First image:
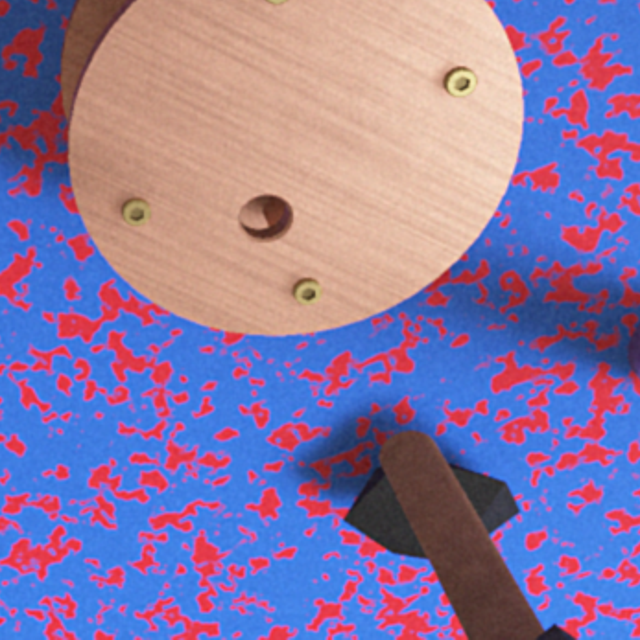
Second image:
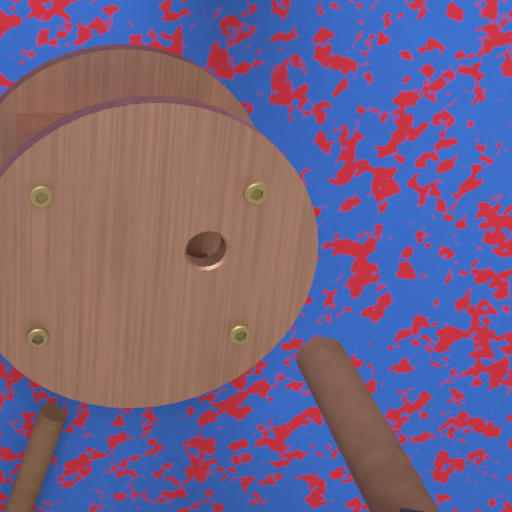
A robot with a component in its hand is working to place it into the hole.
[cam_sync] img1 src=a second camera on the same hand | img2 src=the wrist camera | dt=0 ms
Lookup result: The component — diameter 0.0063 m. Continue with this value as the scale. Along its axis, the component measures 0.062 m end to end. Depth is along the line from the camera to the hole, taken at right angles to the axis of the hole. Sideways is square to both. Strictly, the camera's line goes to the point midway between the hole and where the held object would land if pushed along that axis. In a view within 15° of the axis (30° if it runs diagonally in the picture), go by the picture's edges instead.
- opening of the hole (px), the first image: [265, 218]
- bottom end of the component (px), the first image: [408, 454]
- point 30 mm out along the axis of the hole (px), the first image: [316, 334]
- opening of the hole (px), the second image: [206, 251]
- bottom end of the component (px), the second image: [320, 357]
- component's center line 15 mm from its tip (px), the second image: [364, 437]
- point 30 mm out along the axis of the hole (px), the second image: [260, 353]
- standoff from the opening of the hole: 43.9 mm
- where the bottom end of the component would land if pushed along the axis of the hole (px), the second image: [225, 203]
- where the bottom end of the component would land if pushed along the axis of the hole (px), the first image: [311, 258]
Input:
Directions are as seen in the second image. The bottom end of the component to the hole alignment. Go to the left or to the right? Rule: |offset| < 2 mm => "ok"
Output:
left
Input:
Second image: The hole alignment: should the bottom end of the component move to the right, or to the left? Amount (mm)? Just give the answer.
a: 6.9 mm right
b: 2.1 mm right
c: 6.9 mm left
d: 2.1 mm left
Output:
c
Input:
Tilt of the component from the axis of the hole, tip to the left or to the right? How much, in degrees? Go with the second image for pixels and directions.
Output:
2° right
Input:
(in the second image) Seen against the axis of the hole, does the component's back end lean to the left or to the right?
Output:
left
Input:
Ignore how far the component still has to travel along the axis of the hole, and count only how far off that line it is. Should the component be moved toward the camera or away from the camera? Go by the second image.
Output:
away from the camera
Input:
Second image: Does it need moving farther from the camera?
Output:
Yes.
